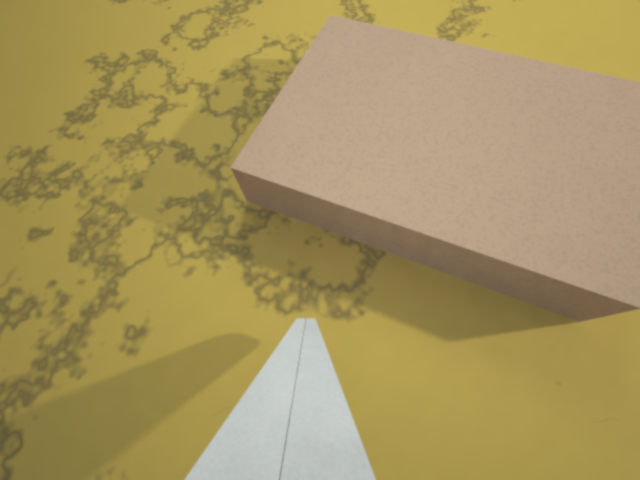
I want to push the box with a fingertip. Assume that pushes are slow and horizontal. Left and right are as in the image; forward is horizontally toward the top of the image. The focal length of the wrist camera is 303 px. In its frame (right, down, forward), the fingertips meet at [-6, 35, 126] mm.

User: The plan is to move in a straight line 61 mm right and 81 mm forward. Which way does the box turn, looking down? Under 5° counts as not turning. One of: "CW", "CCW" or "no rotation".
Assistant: no rotation

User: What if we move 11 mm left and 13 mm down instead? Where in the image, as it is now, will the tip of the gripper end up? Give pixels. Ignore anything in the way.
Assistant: [285, 328]

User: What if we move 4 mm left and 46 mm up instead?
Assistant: [280, 298]

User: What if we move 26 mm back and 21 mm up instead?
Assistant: [300, 399]
